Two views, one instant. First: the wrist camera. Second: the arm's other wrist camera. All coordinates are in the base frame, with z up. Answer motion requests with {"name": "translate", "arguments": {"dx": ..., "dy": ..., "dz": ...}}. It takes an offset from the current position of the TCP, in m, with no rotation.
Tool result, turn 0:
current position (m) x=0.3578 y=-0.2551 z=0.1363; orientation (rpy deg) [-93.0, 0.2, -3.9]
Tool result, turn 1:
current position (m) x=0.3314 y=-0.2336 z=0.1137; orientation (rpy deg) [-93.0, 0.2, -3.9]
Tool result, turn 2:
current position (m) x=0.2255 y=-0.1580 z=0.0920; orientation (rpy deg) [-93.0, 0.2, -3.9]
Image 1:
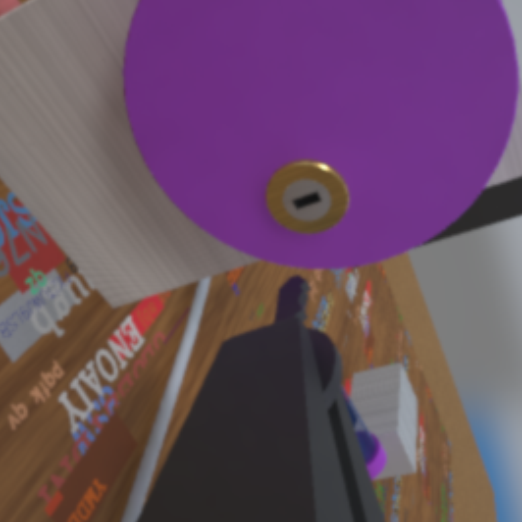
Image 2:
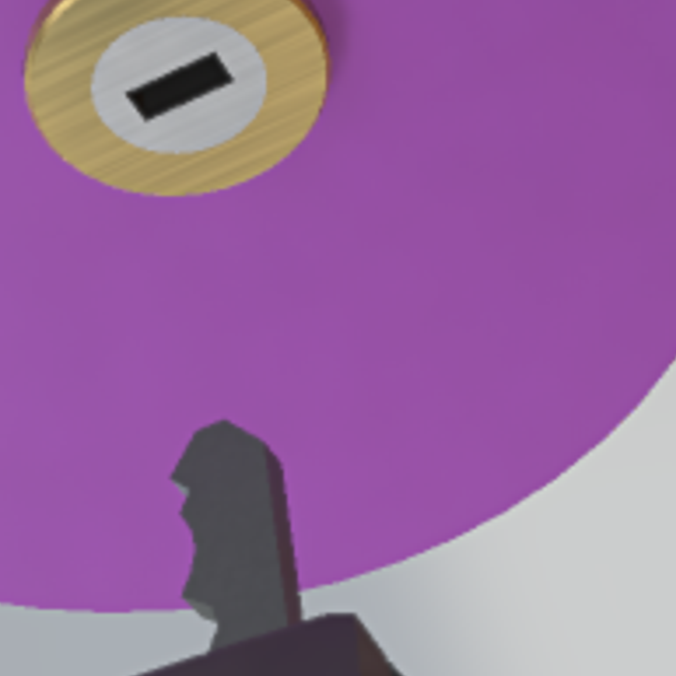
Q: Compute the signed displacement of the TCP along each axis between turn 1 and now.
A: x=-0.1059 y=0.0756 z=-0.0217
